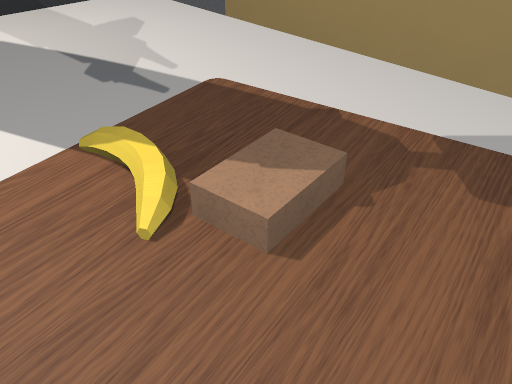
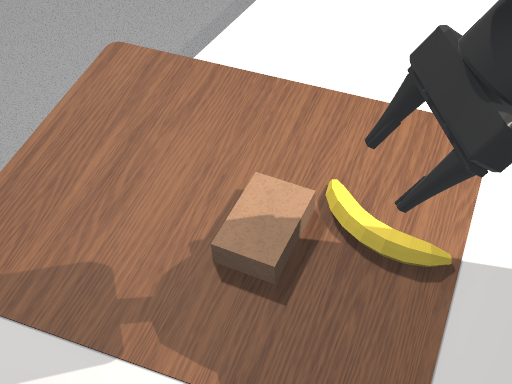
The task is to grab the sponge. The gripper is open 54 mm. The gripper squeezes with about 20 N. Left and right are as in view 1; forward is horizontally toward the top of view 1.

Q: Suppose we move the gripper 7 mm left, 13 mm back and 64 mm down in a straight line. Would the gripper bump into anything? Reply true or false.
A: false
